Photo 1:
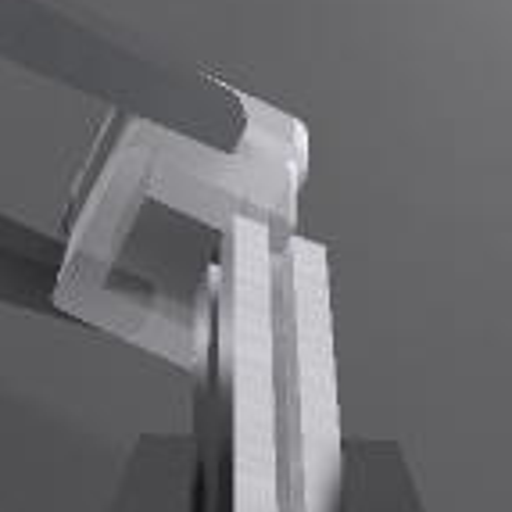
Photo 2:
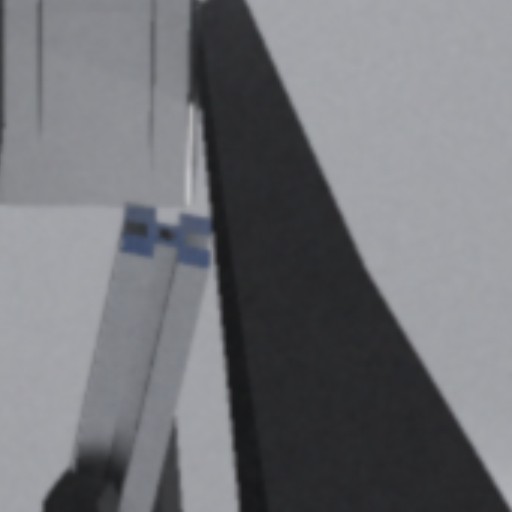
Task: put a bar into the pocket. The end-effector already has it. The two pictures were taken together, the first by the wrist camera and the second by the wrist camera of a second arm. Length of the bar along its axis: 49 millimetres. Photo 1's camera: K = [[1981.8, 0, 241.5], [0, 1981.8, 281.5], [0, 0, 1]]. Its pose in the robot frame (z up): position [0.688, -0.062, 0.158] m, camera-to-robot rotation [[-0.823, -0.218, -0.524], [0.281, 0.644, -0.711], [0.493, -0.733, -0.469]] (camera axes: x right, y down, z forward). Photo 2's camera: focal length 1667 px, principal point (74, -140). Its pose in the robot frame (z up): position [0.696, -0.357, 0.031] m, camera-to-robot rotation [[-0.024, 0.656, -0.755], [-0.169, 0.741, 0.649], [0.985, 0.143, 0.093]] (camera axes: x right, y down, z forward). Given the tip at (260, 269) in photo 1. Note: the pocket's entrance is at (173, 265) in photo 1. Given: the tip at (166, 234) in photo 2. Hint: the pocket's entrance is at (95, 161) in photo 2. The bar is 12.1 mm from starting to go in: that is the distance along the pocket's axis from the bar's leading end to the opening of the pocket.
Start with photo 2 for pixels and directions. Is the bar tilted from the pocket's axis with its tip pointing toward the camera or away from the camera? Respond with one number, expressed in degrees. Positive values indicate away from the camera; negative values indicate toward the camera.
-6
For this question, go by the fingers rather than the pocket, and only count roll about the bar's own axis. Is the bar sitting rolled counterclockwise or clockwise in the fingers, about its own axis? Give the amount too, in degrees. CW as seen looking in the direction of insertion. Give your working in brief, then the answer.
Across its tip, its midline runs from (123, 226) to (210, 243)
Square in the fingers, that would run from (127, 217) to (206, 252)
So it's rolled about 22° clockwise
Final answer: clockwise, 22°
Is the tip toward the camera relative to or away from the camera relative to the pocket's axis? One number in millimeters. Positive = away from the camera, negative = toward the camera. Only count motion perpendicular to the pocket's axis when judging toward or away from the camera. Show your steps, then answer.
Photo 2: tip at (166, 234), pocket at (95, 161)
Photo 1: tip at (260, 269), pocket at (173, 265)
Let g be the gap along the axis, d the offset away from photo 2's camera, and s the offset to the right in photo 2
s ≈ 7.9 mm
In photo 2 it looks 8.0 mm out along the axis: 0.9 g - 0.44 d + 0.01 s = 8.0
In photo 1 it looks 8.8 mm across the axis (right is positive): 0.96 d + 0.27 s = 8.8
Solving: g = 12.2 mm, d = 6.9 mm
Final answer: 6.9
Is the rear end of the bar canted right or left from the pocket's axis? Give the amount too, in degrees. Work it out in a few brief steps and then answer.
Tip at (166, 234)
30 mm back along its center line: (119, 442)
If it were straight, that would be at (162, 464)
The difference has a component of 43.1 px left
At about 8.44 px/mm, that's 43.1 / 8.44 = 5.1 mm
Its rear end leans asin(5.1 / 30) = 10° that way, so its tip points right
Final answer: left, 10°
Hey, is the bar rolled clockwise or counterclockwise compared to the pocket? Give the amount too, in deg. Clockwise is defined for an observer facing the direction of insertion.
counterclockwise, 3°
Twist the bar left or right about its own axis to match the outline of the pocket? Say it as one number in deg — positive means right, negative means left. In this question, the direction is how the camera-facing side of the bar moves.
3
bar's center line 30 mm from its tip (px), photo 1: (264, 450)
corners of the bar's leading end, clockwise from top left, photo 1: (233, 213), (325, 246), (285, 322), (196, 291)
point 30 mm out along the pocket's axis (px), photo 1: (155, 378)
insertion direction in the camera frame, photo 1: [0.02, -0.36, 0.93]
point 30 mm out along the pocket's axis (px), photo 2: (93, 406)
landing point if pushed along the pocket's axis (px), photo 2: (168, 135)
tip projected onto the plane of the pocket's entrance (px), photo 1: (261, 228)
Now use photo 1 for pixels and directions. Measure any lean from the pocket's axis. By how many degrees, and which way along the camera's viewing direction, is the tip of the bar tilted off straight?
11° toward the camera
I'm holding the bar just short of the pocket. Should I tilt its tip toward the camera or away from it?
Away from the camera.
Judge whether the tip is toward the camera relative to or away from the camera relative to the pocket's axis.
toward
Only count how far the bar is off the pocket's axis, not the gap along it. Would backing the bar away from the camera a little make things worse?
No
